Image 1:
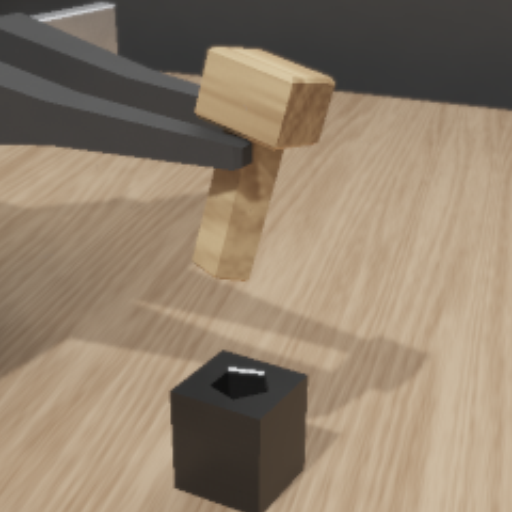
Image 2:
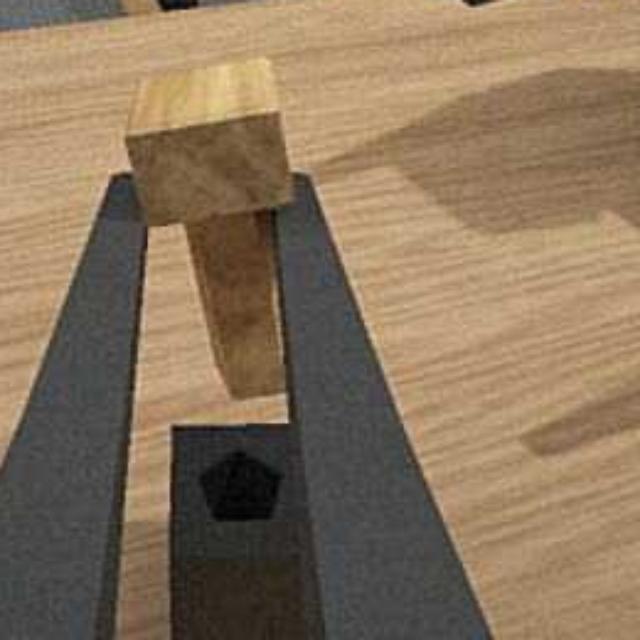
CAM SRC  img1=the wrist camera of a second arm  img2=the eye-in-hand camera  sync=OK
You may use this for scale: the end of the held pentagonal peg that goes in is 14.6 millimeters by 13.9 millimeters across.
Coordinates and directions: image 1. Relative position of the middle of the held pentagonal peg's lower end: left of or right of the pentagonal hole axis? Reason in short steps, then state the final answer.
Lower end at [222, 270], pentagonal hole at [240, 382]
Gap along the axis ≈ 32.3 mm
Pushed straight in, it lands at [223, 383]
Its miss has a component of 16.7 px left
Scale that way ≈ 3.81 px/mm
Offset = 16.7 / 3.81 = 4.4 mm
Answer: left
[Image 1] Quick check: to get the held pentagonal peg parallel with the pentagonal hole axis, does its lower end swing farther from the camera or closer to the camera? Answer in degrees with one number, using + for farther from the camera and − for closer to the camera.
4
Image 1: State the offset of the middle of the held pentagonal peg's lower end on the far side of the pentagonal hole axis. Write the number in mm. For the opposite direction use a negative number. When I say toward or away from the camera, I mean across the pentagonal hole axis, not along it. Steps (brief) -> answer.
Image 1: lower end at [222, 270], pentagonal hole at [240, 382]
Image 2: lower end at [260, 374], pentagonal hole at [240, 485]
Let g be the gap along the axis, d the offset away from image 1's camera, and s the offset to the right in image 1
s ≈ -4.4 mm
In image 1 it looks 27.5 mm out along the axis: 0.86 g + 0.51 d + 0.01 s = 27.5
In image 2 it looks 16.4 mm out along the axis: 0.59 g - 0.47 d + 0.66 s = 16.4
Solving: g = 32.3 mm, d = -0.5 mm
Answer: -0.5
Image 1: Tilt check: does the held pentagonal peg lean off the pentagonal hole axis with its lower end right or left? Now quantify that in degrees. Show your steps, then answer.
Lower end at [222, 270]
50 mm back along its center line: [274, 65]
If it were straight, that would be at [219, 59]
The difference has a component of 55.3 px right
At about 4.56 px/mm, that's 55.3 / 4.56 = 12.1 mm
Its rear end leans asin(12.1 / 50) = 14° that way, so its lower end points left
Answer: left, 14°
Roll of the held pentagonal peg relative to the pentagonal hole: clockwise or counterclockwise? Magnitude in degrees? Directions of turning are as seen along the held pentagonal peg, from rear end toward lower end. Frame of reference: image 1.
clockwise, 1°
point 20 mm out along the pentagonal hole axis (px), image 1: [240, 315]
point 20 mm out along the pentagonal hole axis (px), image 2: [242, 409]
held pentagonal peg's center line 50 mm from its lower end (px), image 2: [202, 93]
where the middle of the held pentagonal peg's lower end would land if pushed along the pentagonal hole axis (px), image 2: [255, 502]
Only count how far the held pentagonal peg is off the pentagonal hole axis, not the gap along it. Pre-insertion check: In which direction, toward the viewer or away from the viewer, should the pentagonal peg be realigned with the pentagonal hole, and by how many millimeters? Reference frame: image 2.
Away from the viewer, 3.3 mm
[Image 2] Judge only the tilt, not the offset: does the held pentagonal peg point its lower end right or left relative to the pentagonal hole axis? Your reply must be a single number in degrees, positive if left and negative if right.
-12
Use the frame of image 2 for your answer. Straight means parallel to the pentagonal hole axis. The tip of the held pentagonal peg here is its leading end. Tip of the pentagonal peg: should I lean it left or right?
Left.
